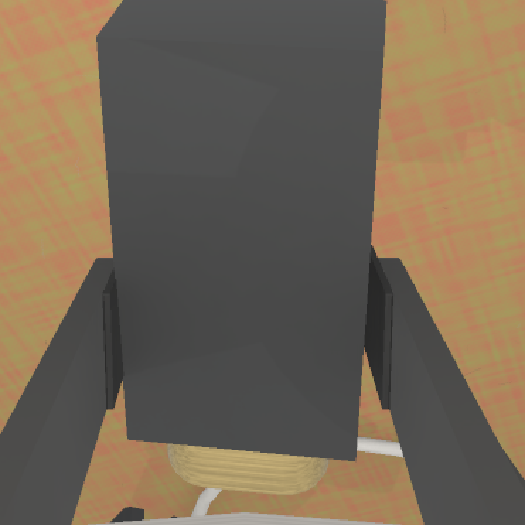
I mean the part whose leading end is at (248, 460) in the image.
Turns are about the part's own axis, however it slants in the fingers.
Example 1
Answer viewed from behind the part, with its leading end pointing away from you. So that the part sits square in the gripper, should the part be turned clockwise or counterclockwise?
counterclockwise
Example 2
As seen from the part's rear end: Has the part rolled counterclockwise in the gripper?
no
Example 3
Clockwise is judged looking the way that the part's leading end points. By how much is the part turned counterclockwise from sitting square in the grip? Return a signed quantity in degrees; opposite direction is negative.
-8
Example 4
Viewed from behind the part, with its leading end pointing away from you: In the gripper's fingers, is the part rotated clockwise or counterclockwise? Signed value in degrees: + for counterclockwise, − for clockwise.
-8
